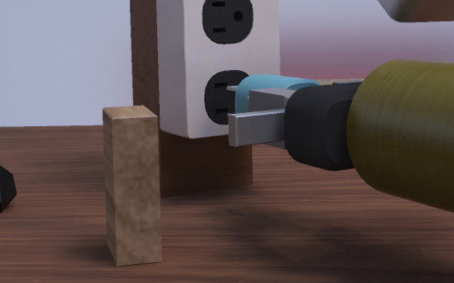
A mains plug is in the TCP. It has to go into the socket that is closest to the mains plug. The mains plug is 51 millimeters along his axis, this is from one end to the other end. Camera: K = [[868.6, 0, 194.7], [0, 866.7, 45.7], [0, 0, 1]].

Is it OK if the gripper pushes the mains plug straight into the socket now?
Yes. It's lined up and straight, so slide it straight in.
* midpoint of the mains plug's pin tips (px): (241, 99)
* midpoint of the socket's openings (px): (230, 97)
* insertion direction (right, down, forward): [-0.48, -0.04, 0.88]
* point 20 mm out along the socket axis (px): (252, 101)
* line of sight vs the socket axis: 31.3 deg
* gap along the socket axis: 11 mm
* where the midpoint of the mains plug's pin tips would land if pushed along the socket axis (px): (229, 97)
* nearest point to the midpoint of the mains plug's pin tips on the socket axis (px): (242, 99)
